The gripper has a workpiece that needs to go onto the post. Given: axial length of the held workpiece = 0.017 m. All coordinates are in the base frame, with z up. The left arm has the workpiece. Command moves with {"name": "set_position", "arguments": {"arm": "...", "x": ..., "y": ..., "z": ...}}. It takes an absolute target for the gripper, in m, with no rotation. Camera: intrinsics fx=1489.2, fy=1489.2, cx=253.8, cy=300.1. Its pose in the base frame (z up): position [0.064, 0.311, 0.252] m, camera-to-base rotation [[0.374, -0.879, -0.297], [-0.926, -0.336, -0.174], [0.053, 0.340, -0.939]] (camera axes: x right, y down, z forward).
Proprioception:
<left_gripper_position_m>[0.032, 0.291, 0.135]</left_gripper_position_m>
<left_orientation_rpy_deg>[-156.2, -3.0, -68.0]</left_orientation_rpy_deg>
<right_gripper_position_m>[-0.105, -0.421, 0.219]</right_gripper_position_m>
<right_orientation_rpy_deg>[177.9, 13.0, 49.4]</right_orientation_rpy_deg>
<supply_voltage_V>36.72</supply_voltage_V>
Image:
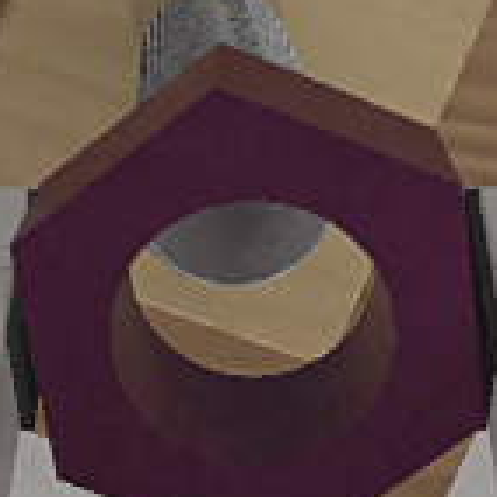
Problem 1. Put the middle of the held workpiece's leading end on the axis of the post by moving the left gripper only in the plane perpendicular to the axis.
{"name": "set_position", "arguments": {"arm": "left", "x": 0.033, "y": 0.292, "z": 0.135}}
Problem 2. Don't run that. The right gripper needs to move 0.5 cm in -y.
{"name": "set_position", "arguments": {"arm": "right", "x": -0.105, "y": -0.426, "z": 0.219}}
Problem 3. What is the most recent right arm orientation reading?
[177.9, 13.0, 49.4]
